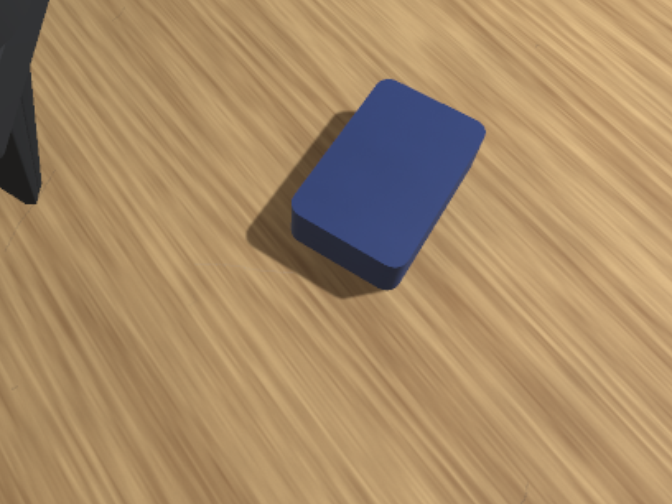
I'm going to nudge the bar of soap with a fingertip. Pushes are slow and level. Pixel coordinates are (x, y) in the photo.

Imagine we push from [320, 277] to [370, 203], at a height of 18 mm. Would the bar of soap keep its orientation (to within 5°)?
Yes
